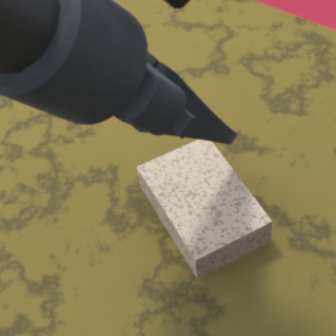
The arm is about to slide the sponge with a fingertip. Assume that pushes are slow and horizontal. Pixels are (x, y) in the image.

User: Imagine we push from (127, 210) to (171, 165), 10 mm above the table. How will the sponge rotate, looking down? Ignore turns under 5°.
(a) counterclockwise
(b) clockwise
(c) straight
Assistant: b
